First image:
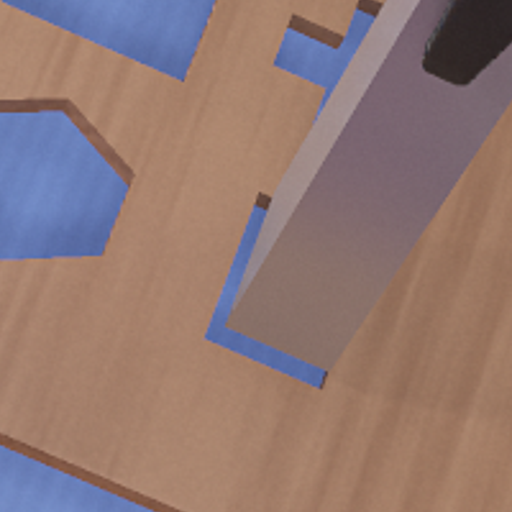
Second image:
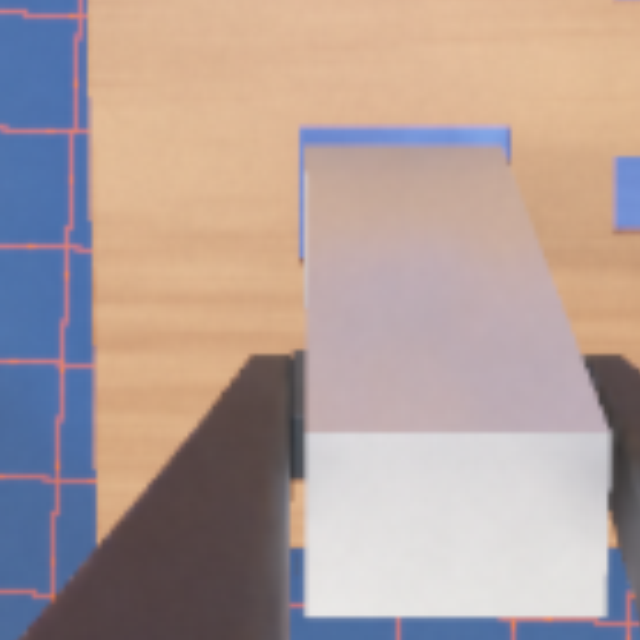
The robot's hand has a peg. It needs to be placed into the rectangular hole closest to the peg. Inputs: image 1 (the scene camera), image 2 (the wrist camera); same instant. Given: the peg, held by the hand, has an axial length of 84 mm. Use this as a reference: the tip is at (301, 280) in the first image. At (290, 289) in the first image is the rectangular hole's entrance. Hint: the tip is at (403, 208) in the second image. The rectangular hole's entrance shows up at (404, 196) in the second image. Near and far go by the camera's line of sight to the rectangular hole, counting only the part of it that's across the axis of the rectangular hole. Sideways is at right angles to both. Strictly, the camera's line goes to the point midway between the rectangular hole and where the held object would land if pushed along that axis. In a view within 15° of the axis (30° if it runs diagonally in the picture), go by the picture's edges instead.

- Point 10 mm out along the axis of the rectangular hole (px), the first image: (318, 244)
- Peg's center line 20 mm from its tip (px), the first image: (360, 186)
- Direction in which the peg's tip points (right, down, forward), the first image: [-0.27, 0.47, 0.84]
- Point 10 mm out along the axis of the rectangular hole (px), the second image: (409, 221)
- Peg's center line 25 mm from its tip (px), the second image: (414, 277)
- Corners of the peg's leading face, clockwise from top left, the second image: (304, 146), (502, 146), (500, 270), (304, 270)
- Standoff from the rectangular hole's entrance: 3 mm
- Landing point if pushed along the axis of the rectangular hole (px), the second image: (401, 201)
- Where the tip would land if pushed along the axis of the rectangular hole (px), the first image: (293, 293)
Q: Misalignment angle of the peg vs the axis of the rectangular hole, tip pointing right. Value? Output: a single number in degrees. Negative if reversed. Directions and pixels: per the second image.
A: 0
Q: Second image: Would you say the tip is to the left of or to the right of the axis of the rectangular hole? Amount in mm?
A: 0 mm
